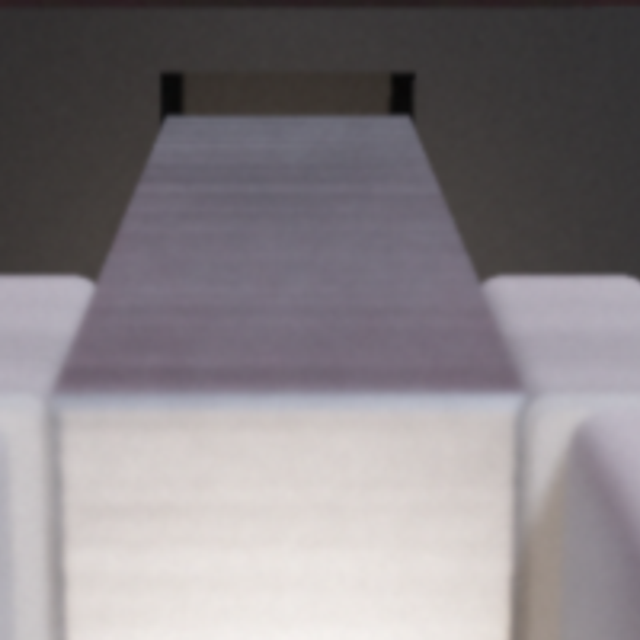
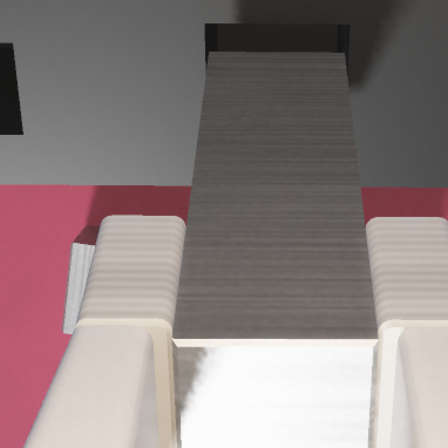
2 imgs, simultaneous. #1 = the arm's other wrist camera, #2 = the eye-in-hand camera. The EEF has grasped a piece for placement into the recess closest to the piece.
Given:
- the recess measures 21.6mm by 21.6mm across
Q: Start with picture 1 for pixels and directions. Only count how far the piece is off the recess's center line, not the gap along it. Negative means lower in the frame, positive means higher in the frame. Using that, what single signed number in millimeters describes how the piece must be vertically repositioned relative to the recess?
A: +0.9 mm
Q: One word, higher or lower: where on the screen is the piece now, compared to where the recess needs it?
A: lower
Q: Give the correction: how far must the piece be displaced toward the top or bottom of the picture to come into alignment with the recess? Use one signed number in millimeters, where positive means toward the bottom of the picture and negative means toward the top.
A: -0.9 mm
